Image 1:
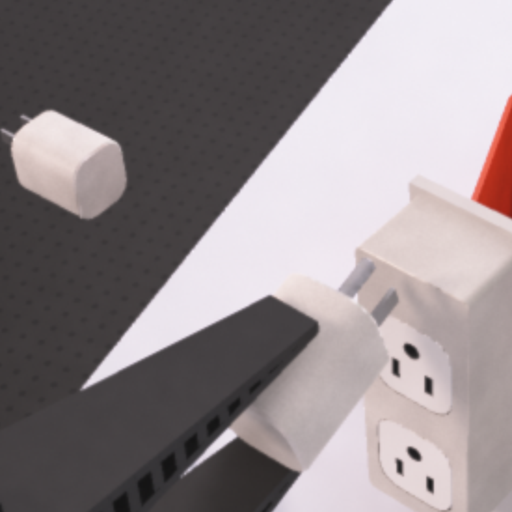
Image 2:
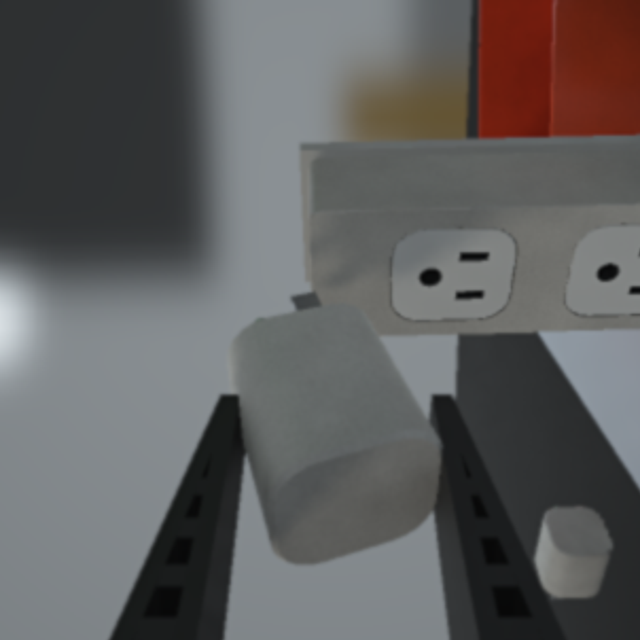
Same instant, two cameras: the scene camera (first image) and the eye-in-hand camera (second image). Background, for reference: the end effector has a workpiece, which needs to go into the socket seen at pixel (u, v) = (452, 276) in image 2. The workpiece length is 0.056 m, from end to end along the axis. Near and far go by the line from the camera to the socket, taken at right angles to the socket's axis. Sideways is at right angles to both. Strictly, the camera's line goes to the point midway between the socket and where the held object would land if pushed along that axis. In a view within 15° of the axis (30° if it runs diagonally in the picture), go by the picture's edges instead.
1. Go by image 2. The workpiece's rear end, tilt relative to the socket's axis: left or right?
right
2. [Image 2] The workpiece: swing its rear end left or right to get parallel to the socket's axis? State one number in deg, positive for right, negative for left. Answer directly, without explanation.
-17
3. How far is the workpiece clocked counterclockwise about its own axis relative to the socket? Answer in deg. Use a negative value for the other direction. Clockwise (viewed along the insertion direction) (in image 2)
-1
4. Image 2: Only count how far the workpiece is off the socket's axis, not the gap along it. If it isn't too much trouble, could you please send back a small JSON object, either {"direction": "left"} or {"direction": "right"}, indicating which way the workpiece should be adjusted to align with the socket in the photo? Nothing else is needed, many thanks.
{"direction": "right"}
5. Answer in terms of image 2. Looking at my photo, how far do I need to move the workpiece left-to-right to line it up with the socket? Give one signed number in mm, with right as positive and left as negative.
+45 mm
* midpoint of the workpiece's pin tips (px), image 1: x=374, y=274
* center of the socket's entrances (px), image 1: x=411, y=365
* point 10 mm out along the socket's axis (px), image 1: x=391, y=384
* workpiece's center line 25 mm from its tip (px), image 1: x=321, y=342
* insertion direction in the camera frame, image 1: [0.61, -0.58, 0.54]
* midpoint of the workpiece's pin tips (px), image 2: x=283, y=319
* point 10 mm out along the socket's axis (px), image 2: x=459, y=300
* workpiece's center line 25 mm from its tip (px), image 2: x=312, y=387
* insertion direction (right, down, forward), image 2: [-0.03, -0.53, 0.85]
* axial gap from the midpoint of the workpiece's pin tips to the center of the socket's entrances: 0.012 m
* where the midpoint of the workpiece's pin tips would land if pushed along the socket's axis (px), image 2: x=285, y=290
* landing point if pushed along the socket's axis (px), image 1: x=400, y=251
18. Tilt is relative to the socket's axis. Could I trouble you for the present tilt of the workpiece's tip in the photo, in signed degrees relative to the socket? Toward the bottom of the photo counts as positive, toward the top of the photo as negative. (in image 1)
-10°
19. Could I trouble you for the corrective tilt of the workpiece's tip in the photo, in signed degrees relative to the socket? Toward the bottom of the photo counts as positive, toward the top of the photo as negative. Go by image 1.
+10°
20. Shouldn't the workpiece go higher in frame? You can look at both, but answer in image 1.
No
